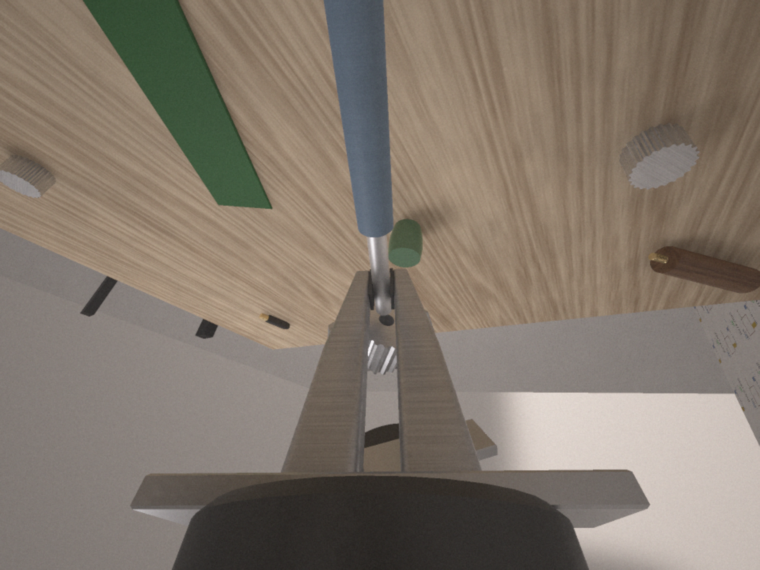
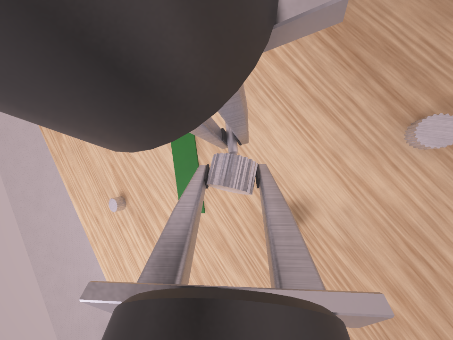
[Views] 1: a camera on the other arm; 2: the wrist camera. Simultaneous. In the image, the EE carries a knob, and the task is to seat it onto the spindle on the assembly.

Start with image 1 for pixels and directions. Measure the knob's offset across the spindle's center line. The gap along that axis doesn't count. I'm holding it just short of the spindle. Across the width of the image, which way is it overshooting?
To the right.

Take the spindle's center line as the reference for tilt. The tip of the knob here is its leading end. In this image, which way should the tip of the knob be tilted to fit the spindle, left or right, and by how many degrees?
Left, 18 degrees

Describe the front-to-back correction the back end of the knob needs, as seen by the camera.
Leaning away from the camera

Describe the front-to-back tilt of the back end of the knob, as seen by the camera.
Leaning toward the camera

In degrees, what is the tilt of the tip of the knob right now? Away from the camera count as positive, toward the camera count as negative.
+4°

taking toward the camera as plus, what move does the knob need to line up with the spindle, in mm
-1 mm
